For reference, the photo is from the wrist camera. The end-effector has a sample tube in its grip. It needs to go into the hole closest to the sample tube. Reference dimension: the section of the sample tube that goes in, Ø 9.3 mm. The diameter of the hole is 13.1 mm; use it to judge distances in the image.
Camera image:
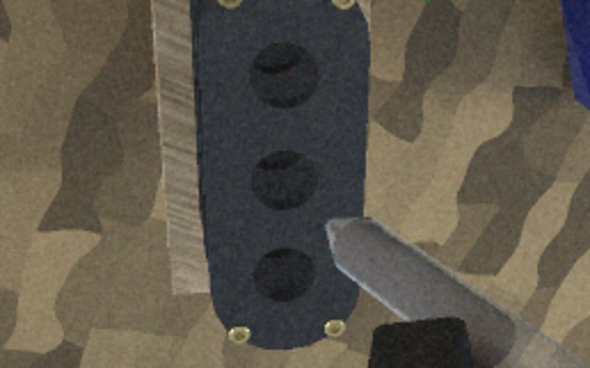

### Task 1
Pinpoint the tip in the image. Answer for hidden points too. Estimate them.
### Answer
(332, 225)

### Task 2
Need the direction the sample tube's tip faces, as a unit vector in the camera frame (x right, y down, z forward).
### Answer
[-0.59, -0.41, 0.70]

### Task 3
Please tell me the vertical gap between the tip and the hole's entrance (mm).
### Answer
49 mm

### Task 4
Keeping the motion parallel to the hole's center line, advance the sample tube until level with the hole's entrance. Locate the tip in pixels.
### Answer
(291, 102)

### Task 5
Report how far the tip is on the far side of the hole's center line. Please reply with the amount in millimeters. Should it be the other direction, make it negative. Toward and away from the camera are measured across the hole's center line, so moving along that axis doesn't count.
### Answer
5

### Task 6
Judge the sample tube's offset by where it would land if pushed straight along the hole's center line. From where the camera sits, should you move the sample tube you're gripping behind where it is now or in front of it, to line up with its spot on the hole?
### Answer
In front

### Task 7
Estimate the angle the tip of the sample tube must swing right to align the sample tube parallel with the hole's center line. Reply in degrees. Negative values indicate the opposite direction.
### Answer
21
